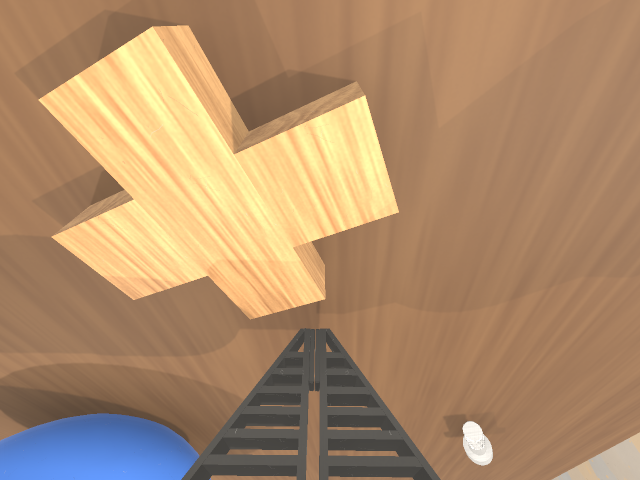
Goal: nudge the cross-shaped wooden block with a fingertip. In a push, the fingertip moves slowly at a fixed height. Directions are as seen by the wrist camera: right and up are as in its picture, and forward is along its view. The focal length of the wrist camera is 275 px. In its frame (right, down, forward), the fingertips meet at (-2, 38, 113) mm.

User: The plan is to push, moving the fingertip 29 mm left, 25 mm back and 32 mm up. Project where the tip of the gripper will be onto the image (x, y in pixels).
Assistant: (222, 260)

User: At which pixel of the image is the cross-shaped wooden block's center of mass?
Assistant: (226, 208)

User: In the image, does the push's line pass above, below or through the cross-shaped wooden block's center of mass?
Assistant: Below it

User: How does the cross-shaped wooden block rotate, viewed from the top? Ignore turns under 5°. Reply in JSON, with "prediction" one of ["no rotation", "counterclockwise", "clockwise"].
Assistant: {"prediction": "clockwise"}

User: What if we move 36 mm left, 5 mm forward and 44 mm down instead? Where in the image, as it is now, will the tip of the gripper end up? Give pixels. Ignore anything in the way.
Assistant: (230, 432)

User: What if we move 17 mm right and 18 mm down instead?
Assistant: (357, 377)

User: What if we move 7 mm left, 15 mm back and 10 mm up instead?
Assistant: (295, 320)

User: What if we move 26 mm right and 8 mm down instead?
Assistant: (379, 354)
